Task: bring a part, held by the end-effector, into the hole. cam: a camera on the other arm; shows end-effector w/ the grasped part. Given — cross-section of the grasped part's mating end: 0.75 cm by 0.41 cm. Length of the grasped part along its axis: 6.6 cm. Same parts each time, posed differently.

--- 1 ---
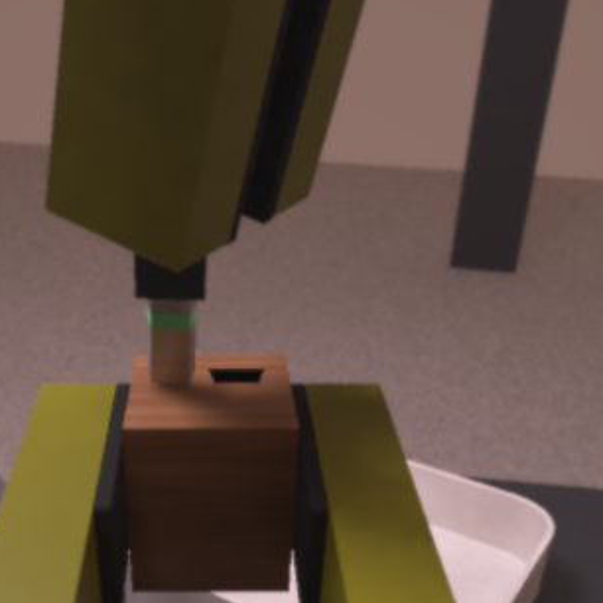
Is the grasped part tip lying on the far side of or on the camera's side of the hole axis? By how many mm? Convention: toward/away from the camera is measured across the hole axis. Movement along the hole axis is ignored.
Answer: 3.3 mm to the camera's side
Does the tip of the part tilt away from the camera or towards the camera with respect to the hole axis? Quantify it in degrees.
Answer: 3° away
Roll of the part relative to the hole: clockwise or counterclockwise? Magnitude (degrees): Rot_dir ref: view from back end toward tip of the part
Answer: 1° clockwise
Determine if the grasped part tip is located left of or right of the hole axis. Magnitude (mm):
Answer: 10.5 mm left
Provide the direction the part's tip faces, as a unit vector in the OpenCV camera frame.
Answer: [-0.03, 0.84, 0.54]

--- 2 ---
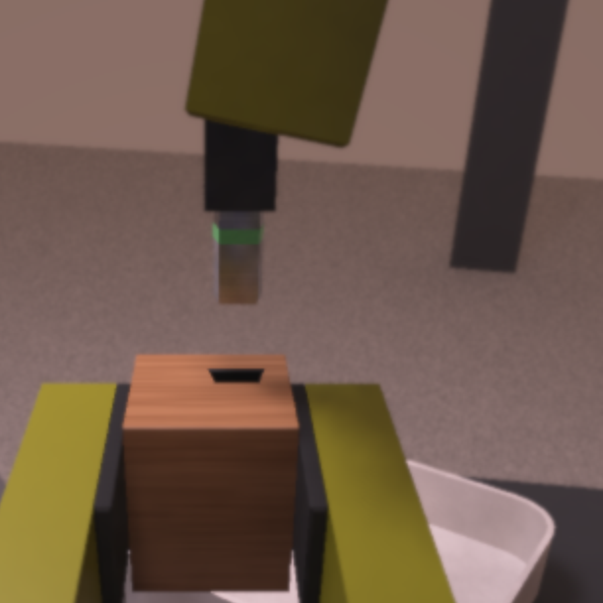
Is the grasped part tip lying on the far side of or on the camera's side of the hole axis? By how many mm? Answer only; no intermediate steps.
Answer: 0.0 mm
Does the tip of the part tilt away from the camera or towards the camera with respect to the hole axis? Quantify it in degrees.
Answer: 0°
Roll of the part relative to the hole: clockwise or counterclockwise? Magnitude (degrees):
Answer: 0°
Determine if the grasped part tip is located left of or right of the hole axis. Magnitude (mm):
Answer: 0.0 mm
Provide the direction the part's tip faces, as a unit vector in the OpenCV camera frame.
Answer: [0.00, 0.87, 0.49]

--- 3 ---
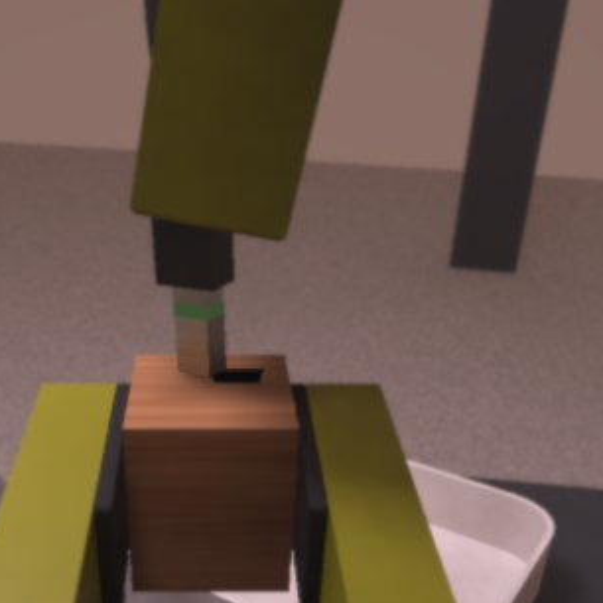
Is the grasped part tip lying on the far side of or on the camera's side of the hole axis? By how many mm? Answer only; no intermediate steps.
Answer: 0.0 mm
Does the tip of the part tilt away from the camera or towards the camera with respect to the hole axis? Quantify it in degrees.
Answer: 3° towards
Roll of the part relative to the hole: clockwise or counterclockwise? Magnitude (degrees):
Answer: 30° clockwise
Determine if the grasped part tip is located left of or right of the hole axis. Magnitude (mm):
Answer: 5.9 mm left
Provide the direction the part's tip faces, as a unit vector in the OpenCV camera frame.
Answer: [0.05, 0.90, 0.44]
